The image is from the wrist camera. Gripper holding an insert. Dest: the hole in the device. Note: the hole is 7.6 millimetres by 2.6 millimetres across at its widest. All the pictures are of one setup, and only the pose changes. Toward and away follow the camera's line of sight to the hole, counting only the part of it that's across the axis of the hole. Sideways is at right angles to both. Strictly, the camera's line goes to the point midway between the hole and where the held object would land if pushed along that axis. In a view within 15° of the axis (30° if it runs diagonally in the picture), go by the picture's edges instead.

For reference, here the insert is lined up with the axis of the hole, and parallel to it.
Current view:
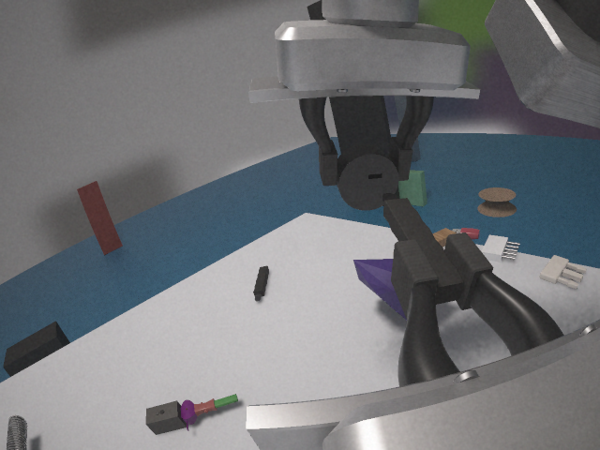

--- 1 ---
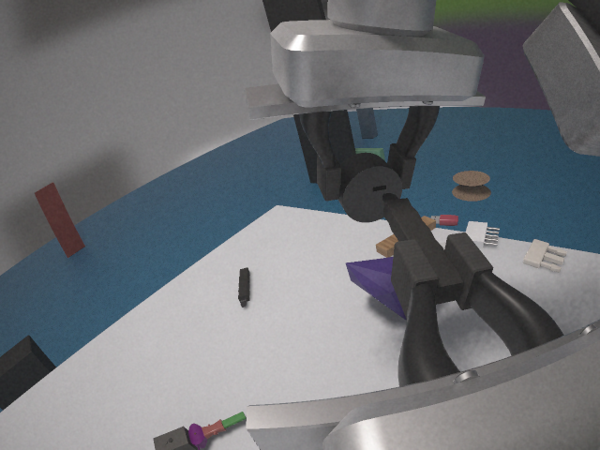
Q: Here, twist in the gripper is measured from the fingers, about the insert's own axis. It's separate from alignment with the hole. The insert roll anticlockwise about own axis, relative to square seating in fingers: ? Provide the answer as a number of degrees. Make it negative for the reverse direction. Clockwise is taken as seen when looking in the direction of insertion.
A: 0
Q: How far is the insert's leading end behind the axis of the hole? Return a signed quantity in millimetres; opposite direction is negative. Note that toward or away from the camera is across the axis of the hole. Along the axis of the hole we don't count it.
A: -3.3
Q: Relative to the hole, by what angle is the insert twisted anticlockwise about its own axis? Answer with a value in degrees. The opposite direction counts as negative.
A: 0
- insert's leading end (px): (387, 194)
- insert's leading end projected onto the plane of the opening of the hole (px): (377, 183)
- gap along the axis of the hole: 11.1 mm

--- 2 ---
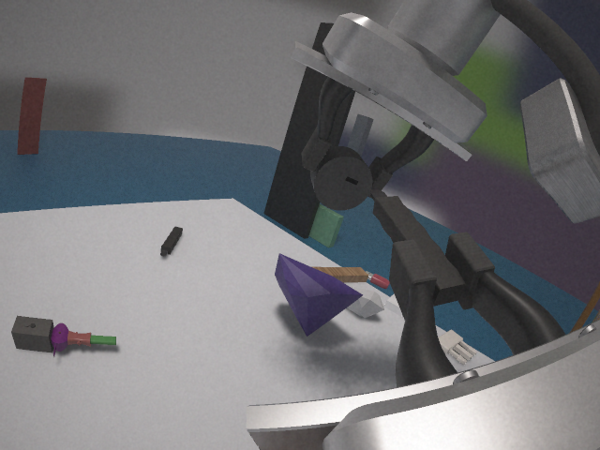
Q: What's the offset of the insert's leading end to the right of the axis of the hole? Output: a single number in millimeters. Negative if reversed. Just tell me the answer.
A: +7.5
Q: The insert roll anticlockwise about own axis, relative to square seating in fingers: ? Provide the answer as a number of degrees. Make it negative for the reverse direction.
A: -6
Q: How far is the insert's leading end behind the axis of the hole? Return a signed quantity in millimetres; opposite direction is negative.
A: -5.3
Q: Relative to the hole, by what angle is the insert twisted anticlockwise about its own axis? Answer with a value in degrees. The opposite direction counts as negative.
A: +24
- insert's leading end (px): (374, 190)
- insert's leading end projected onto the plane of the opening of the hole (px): (359, 166)
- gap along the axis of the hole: 29.5 mm

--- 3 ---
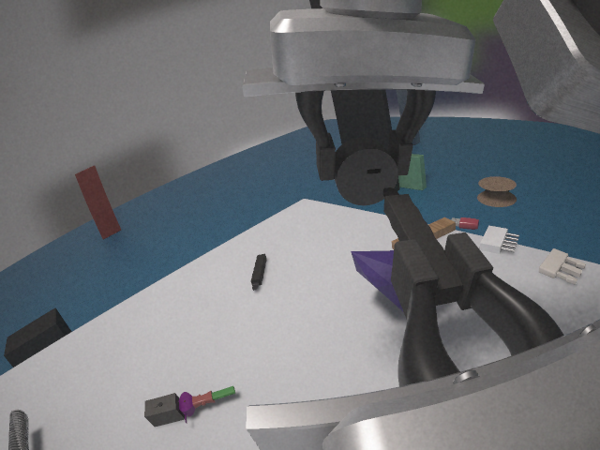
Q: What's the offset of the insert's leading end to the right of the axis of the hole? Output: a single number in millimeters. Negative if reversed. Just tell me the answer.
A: +1.4
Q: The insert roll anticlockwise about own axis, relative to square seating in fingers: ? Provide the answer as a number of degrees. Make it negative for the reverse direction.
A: 0
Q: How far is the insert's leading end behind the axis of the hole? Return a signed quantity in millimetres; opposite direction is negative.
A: +1.3
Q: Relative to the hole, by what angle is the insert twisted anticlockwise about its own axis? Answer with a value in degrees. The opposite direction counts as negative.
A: 0
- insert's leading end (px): (387, 188)
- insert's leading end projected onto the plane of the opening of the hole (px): (377, 171)
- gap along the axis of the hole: 18.0 mm

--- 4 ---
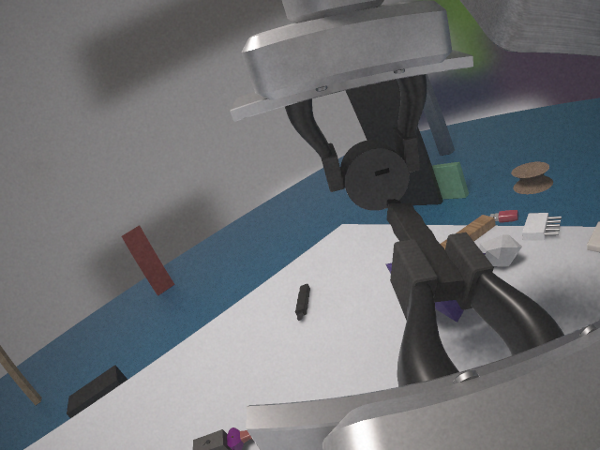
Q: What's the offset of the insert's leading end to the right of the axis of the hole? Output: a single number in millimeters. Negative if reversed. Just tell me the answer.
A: +3.0
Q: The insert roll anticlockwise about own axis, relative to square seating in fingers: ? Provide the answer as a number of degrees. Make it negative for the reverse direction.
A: -4
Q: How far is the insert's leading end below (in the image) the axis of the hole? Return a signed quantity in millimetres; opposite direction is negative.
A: +10.3
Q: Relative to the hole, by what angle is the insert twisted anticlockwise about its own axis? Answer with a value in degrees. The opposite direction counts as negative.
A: -16
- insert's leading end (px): (391, 199)
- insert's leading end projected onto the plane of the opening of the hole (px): (385, 191)
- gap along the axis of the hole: 10.7 mm
